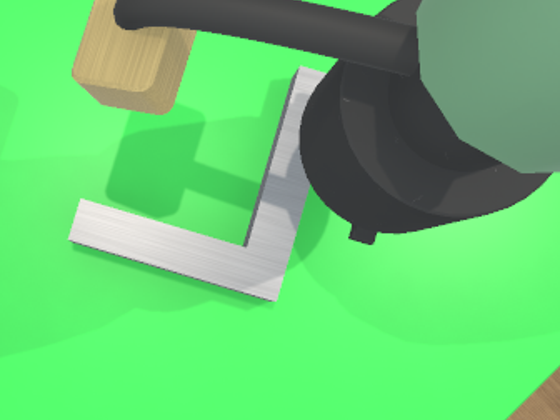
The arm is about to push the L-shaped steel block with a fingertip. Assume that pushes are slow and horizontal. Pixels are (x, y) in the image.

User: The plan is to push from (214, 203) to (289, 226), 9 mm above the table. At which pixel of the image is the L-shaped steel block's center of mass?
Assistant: (230, 210)

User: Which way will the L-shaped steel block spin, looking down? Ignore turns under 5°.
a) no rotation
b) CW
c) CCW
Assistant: a
